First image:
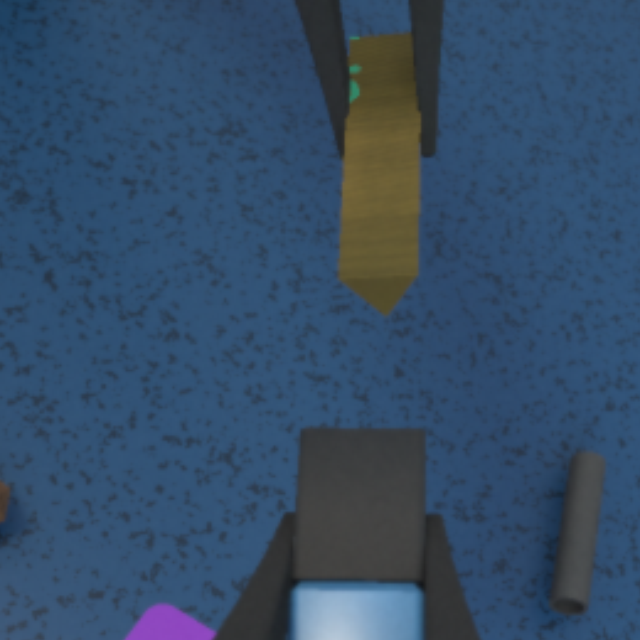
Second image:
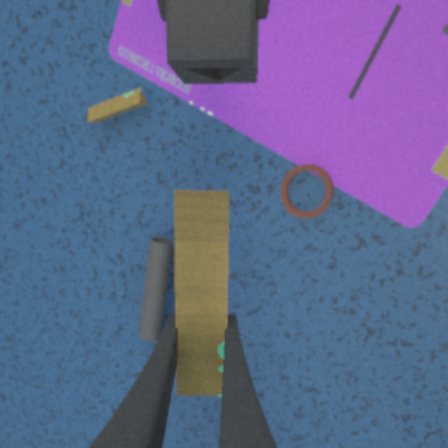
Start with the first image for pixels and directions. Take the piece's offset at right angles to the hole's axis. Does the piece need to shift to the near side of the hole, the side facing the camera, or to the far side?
far

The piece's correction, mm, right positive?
-1.5 mm

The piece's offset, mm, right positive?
1.5 mm
